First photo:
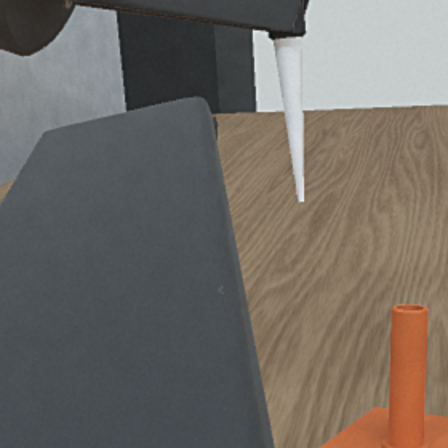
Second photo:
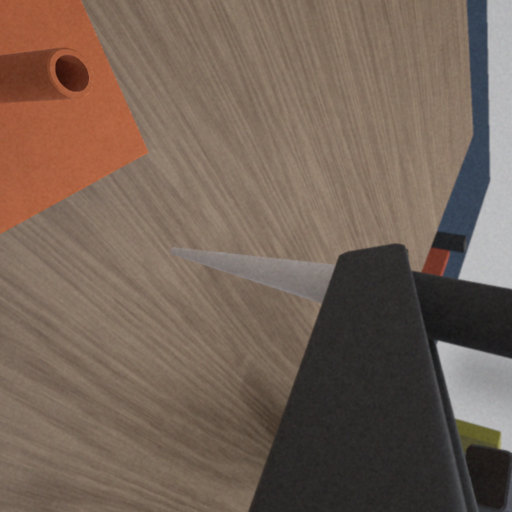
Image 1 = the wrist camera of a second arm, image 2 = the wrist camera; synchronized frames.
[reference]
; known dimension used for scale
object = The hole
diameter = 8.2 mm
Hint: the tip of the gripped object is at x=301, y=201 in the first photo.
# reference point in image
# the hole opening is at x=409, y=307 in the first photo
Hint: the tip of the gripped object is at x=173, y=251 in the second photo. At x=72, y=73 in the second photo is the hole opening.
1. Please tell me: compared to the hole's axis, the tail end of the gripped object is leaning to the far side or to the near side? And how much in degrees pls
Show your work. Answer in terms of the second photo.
If it were straight, the gripped object would be seen about 44° from end-on
It's seen about 41° from end-on
Its tail end leans 44 - 41 = 3° to the near side, so its tip points to the far side
Answer: Near side, 3 degrees
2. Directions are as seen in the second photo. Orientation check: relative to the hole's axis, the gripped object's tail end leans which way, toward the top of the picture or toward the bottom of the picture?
Down
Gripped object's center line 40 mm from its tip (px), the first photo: x=288, y=51
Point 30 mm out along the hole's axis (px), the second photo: x=166, y=65
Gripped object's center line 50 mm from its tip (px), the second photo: x=378, y=295
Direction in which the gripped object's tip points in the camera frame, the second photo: [-0.88, -0.16, 0.44]
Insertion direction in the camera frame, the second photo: [-0.91, -0.10, 0.40]
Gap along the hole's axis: 34.5 mm
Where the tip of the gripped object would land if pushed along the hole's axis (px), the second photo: x=67, y=239
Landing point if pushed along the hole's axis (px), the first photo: x=300, y=322
